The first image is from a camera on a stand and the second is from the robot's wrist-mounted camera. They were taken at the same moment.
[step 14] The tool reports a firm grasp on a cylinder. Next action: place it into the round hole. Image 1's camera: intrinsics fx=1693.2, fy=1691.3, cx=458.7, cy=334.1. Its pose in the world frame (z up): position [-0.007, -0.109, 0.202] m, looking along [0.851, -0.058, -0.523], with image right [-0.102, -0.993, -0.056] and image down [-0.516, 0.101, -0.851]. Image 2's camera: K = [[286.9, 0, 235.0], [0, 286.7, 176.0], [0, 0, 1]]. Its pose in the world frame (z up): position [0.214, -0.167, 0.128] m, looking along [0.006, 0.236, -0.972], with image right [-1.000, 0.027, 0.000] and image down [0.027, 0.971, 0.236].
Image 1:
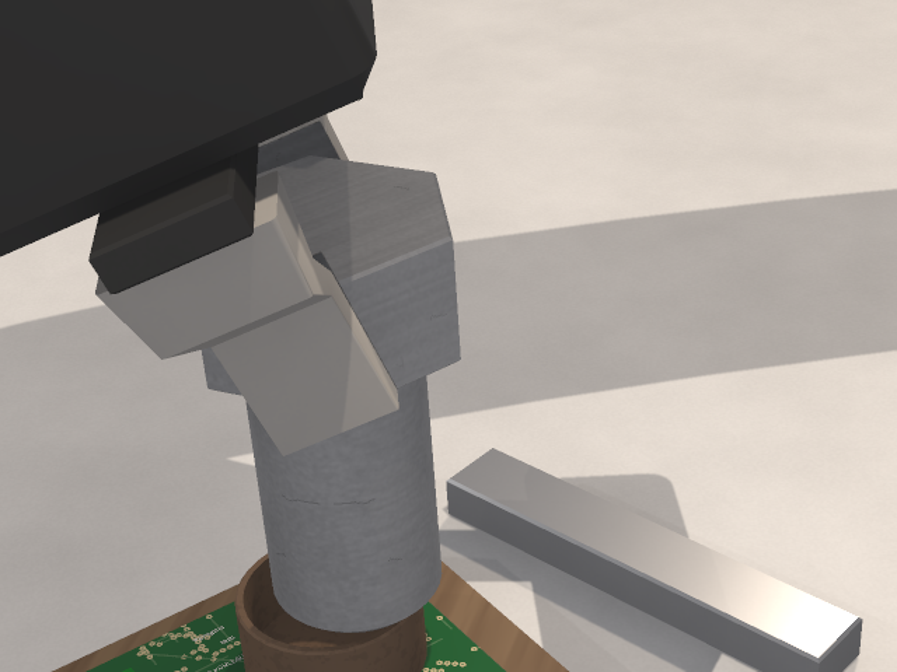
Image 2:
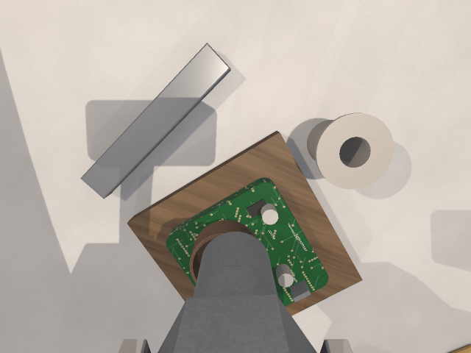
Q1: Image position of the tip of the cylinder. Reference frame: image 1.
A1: (358, 584)
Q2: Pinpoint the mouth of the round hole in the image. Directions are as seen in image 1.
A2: (327, 589)
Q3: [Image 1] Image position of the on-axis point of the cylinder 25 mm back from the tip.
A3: (344, 463)
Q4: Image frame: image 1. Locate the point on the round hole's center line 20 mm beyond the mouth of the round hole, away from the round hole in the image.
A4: (316, 496)
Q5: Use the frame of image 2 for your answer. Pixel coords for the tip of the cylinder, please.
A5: (235, 260)
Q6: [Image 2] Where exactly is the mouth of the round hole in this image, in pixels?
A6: (225, 266)
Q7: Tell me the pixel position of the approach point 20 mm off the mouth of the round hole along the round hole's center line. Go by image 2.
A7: (223, 295)
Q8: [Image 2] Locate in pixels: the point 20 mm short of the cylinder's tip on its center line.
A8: (235, 289)
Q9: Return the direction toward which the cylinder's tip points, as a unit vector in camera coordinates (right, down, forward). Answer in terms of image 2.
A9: [0.00, -0.24, 0.97]
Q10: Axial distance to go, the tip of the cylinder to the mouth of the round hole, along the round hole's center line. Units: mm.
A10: 4 mm
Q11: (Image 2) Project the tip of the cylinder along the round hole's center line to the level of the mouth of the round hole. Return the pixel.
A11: (235, 255)
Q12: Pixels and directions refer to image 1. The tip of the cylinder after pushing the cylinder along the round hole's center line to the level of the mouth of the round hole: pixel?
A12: (360, 603)
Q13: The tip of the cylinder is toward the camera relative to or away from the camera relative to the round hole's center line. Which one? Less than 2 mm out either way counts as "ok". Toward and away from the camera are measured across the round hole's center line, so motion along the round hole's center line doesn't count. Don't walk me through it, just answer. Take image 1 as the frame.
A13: Toward
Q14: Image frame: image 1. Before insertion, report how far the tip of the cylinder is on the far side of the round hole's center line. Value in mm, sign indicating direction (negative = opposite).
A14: -5
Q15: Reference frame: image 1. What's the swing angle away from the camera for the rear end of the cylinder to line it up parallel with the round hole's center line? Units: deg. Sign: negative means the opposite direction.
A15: 0
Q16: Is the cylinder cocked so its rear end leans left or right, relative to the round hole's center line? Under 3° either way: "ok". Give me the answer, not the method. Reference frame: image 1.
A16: ok
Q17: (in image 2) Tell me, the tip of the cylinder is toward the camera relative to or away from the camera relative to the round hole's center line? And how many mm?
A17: Toward, 6 mm
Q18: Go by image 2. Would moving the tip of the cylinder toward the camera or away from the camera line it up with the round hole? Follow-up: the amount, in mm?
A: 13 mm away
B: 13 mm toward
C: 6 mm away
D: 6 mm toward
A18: C
